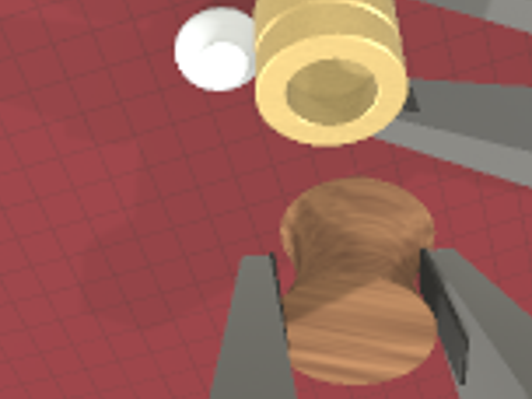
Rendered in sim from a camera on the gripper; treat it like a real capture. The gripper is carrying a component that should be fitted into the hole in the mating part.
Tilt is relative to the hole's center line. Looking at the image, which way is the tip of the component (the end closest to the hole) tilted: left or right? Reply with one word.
right
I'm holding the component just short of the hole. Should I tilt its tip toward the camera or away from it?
Toward the camera.
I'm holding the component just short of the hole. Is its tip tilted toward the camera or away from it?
Away from the camera.
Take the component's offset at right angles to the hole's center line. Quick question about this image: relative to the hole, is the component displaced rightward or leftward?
It's displaced rightward.
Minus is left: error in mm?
2.9 mm
